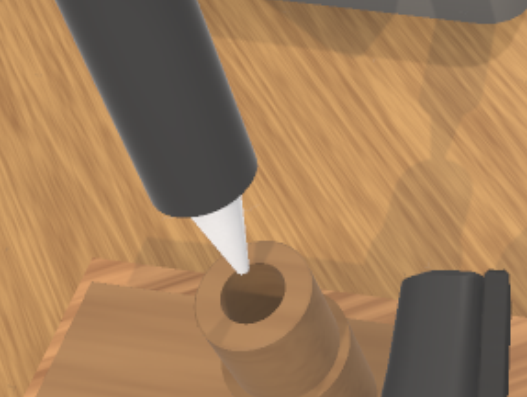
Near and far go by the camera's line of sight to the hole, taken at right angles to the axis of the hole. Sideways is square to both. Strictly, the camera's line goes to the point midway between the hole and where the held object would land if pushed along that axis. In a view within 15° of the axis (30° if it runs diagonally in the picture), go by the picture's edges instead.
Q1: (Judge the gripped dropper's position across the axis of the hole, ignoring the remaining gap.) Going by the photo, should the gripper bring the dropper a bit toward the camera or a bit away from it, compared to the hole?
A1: A bit toward the camera, 2.0 mm.

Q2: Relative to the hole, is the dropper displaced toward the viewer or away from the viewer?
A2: Away from the viewer

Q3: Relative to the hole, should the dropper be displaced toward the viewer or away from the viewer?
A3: Toward the viewer

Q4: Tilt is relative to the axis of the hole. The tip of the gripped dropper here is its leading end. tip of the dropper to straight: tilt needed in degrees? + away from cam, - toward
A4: +11°
